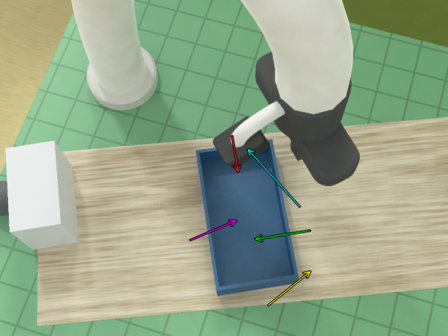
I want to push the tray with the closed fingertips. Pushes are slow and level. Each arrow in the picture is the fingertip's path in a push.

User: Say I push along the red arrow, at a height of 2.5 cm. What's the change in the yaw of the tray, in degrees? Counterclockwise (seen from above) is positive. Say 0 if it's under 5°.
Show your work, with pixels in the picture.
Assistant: The push goes from (232, 136) to (238, 171).
In the picture, it goes mostly down.
The center of mass is at (245, 217).
The push's line passes through the center of mass.
Pushing down, through the center of mass, slides it with almost no turn.
Answer: 0
